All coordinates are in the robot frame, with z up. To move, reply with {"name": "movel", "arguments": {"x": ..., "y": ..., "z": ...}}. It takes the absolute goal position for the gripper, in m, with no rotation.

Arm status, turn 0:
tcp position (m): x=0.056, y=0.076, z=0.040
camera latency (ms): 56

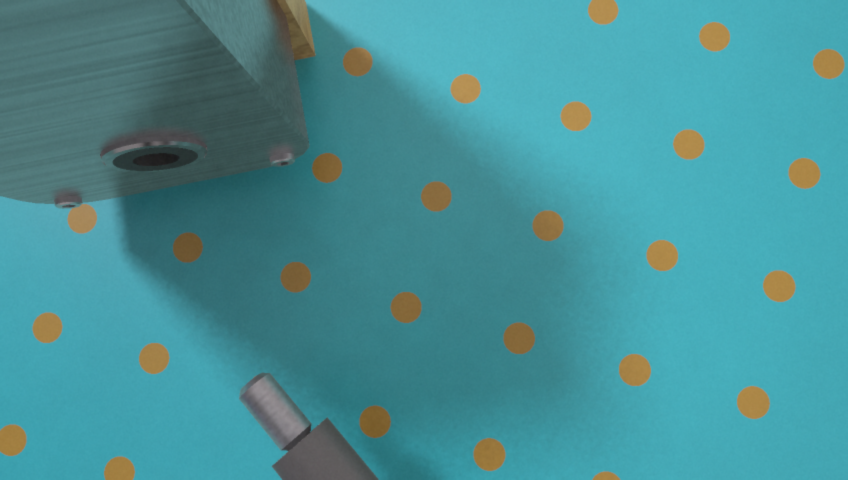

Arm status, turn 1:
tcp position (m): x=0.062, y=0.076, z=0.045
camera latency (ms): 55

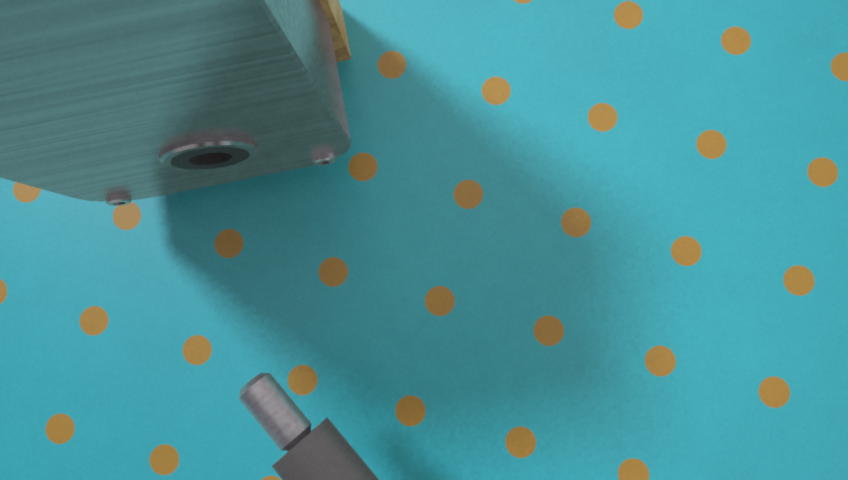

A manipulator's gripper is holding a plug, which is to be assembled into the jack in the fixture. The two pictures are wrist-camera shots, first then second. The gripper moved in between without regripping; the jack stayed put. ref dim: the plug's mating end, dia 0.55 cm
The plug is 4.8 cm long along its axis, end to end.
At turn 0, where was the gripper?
x=0.056, y=0.076, z=0.040
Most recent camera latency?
55 ms
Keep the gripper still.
{"name": "movel", "arguments": {"x": 0.062, "y": 0.076, "z": 0.045}}
